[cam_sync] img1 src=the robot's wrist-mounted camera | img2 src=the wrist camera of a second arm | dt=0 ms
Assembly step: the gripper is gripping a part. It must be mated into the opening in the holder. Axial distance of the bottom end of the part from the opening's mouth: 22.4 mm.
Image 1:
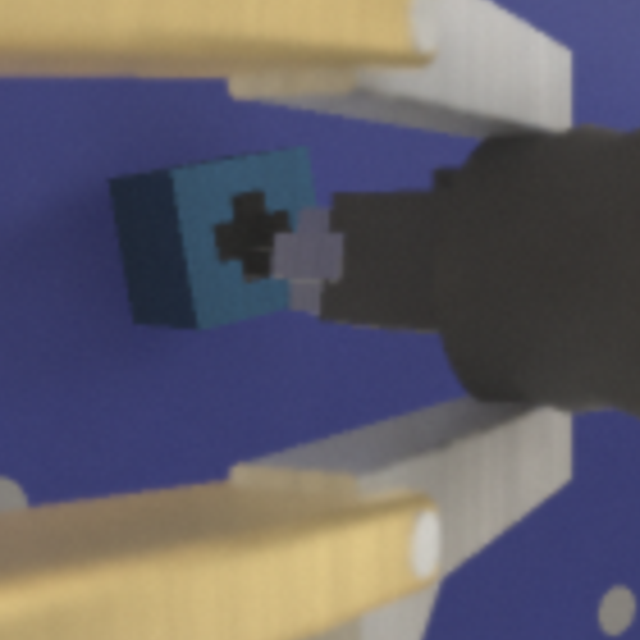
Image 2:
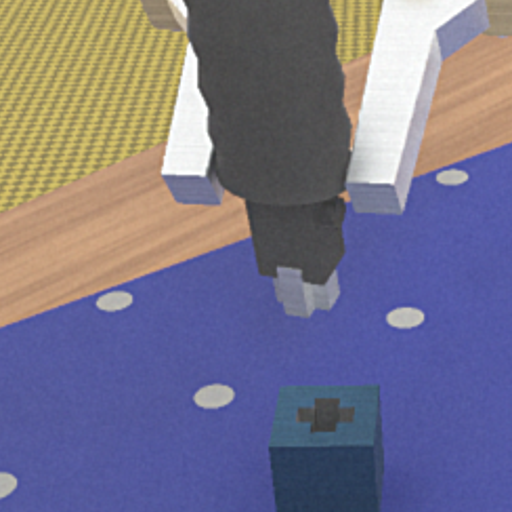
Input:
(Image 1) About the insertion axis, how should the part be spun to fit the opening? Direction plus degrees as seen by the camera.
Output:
CCW 19°

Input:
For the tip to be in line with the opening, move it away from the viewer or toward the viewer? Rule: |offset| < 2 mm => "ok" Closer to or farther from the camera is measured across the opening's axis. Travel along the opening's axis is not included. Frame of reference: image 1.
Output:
Away

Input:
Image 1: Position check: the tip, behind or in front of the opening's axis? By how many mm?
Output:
5.7 mm in front

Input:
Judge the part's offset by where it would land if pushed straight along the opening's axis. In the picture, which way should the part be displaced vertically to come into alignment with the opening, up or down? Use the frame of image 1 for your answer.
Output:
Up

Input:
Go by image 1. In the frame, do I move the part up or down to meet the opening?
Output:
up

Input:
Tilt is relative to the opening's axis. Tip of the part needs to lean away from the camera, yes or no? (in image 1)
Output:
Yes

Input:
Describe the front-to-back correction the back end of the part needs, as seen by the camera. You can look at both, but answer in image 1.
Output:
Leaning toward the camera

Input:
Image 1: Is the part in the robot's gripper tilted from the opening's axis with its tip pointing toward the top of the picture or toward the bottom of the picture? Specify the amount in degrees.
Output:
1° up

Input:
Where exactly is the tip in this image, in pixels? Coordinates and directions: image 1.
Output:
(309, 261)

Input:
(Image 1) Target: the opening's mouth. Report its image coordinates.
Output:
(254, 235)

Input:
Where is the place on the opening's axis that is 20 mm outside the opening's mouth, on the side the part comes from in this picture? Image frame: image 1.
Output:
(341, 233)

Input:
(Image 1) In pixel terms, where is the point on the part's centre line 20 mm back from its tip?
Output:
(441, 265)

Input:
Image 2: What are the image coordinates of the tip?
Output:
(308, 298)

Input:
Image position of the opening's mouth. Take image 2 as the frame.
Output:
(325, 414)

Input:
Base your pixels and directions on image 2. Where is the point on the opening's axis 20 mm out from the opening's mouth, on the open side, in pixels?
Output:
(317, 327)

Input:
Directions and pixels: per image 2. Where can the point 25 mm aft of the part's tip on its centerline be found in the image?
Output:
(289, 189)

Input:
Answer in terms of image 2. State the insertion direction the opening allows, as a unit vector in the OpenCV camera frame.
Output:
[0.07, 0.84, 0.54]

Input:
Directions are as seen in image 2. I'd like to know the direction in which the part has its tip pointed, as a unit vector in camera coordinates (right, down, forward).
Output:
[0.12, 0.75, 0.65]

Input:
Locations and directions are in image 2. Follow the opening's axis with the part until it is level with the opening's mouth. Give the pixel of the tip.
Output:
(317, 396)

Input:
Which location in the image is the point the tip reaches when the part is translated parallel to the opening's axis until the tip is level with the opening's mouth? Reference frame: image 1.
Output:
(213, 261)
